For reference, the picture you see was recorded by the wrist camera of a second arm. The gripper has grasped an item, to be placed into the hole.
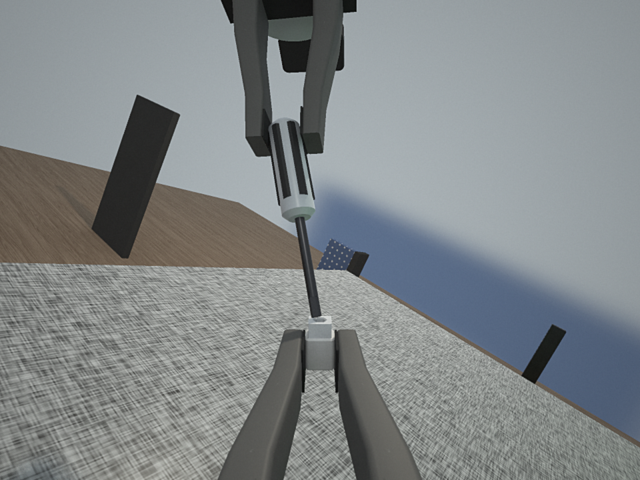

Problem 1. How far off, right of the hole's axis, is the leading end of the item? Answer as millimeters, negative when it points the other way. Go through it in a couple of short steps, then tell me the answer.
Leading end at (316,317), hole at (320,319)
Gap along the axis ≈ 1.2 mm
Pushed straight in, it lands at (316,319)
Its miss has a component of 3.4 px left
Scale that way ≈ 1.99 px/mm
Offset = 3.4 / 1.99 = 1.7 mm
=> -1.7
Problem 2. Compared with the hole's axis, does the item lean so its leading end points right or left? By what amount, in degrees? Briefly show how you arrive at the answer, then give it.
Leading end at (316,317)
50 mm back along its center line: (300,224)
If it were straight, that would be at (316,218)
The difference has a component of 16.9 px left
At about 1.95 px/mm, that's 16.9 / 1.95 = 8.7 mm
Its rear end leans asin(8.7 / 50) = 10° that way, so its leading end points right
=> Right, 10 degrees
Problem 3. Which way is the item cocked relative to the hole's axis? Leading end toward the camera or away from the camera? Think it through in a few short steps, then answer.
If it were straight, the item would be seen about 69° from end-on
It's seen about 94° from end-on
Its rear end leans 94 - 69 = 25° away from the camera, so its leading end points toward the camera
=> Toward
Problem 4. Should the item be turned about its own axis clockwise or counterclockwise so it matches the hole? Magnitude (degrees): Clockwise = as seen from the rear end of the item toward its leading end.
Hard to tell from this view: probably between 23 degrees clockwise and 20 degrees counterclockwise. I'd look again from closer, or from another side.
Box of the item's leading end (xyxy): [311, 316, 321, 318]
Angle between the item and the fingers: 10 degrees
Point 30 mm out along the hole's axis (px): (320,261)
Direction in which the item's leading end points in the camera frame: [0.18, 0.95, -0.28]
